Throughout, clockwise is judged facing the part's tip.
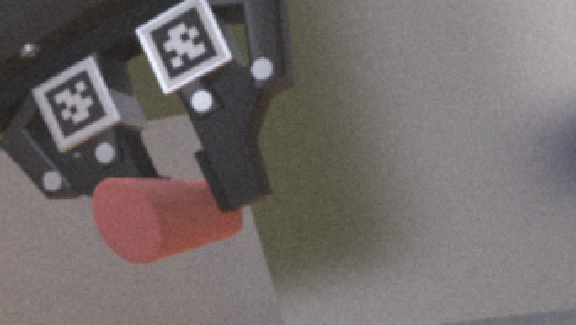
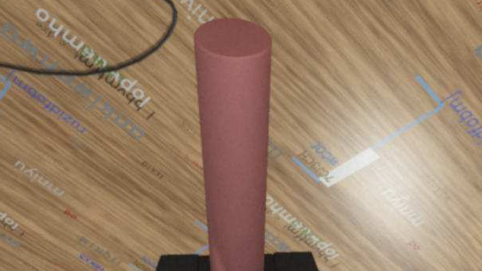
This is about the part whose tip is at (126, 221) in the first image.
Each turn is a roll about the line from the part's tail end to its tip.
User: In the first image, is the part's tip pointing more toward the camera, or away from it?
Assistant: toward
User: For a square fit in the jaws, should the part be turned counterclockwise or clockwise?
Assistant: clockwise
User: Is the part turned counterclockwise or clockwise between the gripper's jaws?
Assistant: counterclockwise
